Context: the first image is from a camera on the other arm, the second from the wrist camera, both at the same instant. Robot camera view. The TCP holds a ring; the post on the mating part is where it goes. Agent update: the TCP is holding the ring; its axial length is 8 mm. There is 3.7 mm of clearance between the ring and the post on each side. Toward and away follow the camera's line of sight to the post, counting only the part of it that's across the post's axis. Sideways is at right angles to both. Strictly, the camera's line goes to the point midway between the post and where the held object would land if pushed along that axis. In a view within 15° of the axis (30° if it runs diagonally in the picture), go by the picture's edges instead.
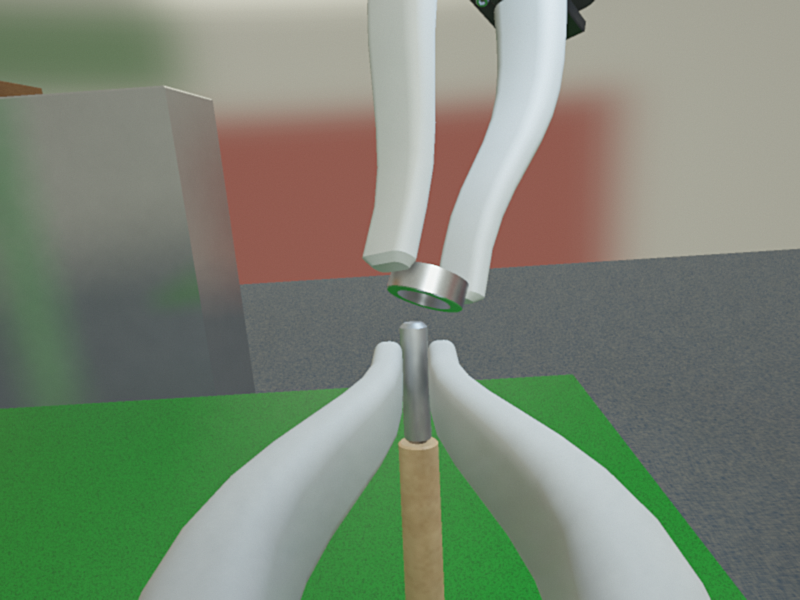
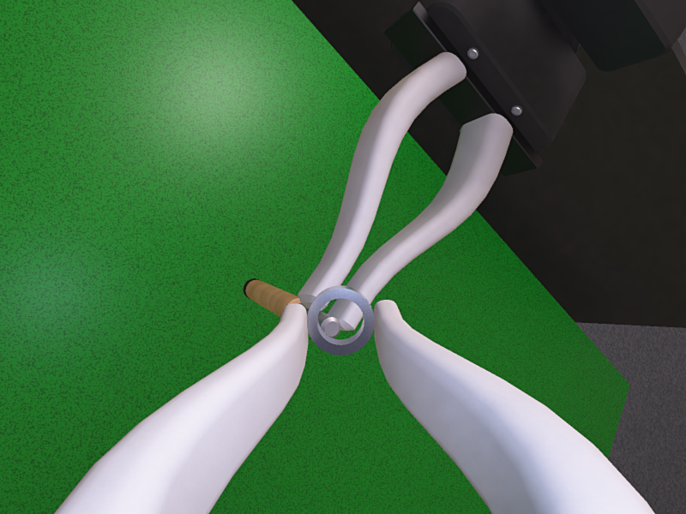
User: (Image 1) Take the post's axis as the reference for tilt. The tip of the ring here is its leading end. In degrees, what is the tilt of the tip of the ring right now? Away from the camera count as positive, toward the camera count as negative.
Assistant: -16°
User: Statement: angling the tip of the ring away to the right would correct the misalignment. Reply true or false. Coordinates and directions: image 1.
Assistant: true
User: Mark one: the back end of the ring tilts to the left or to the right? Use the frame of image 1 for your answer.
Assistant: right
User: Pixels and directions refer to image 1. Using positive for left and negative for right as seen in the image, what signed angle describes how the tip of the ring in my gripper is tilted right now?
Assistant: 18°
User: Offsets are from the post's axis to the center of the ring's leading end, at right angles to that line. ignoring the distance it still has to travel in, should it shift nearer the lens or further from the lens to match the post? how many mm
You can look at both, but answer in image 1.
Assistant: further from the lens, 4.3 mm
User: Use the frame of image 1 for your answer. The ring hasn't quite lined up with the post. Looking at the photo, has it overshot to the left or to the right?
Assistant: It has overshot to the right.
